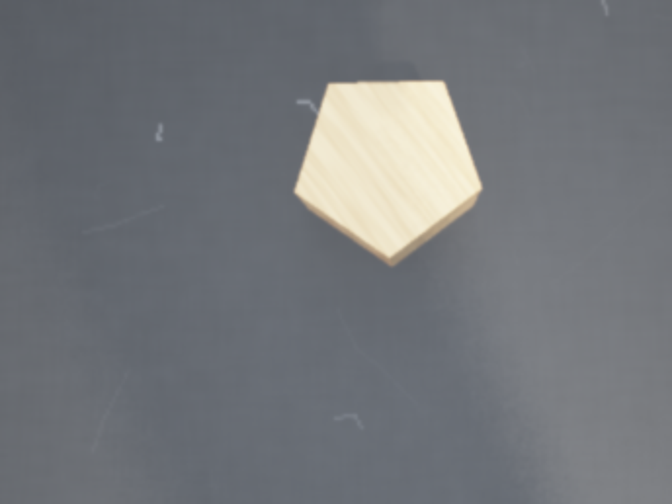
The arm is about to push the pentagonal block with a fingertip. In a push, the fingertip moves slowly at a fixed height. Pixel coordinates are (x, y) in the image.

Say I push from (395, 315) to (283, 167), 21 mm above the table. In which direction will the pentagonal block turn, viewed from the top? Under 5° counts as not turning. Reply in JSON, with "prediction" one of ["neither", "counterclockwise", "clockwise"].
{"prediction": "clockwise"}
